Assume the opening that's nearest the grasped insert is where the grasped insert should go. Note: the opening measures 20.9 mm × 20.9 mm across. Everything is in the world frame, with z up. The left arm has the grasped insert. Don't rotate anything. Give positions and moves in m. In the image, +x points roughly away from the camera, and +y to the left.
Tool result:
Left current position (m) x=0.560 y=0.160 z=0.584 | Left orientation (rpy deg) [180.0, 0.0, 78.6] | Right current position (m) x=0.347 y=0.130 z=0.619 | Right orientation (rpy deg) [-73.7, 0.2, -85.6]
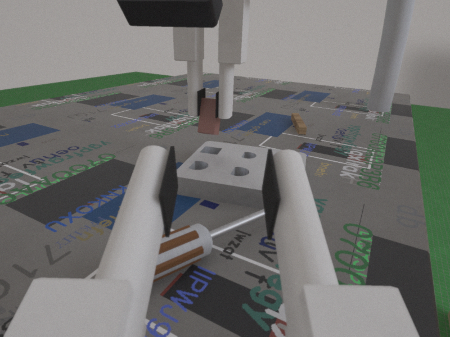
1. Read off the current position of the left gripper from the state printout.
x=0.560 y=0.160 z=0.584
